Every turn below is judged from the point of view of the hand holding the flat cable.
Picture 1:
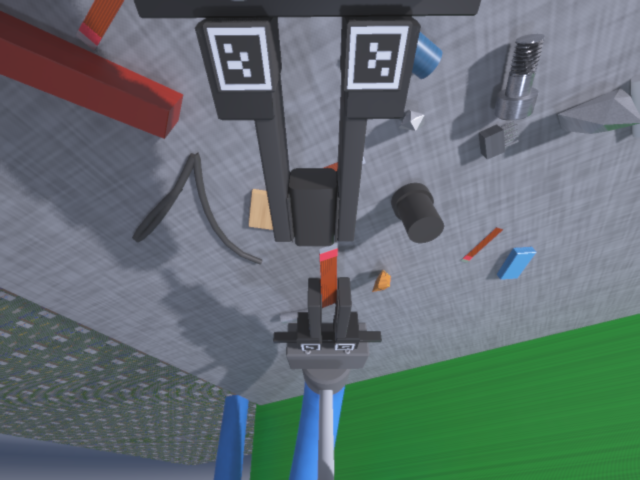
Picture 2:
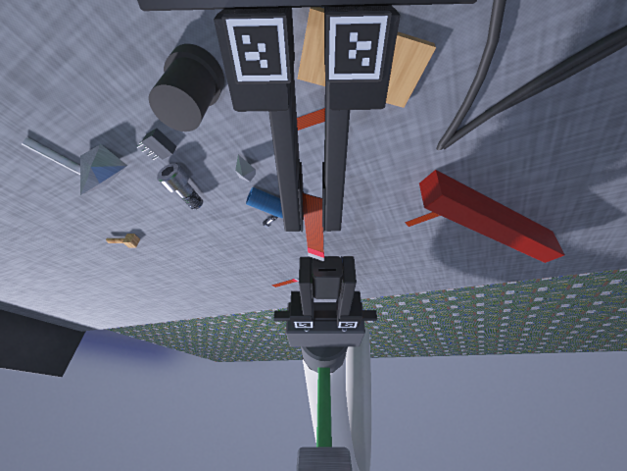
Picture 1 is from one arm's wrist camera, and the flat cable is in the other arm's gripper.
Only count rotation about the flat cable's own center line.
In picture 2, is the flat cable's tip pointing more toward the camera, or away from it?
away

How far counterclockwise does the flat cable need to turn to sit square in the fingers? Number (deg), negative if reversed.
23

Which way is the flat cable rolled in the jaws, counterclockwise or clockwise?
clockwise
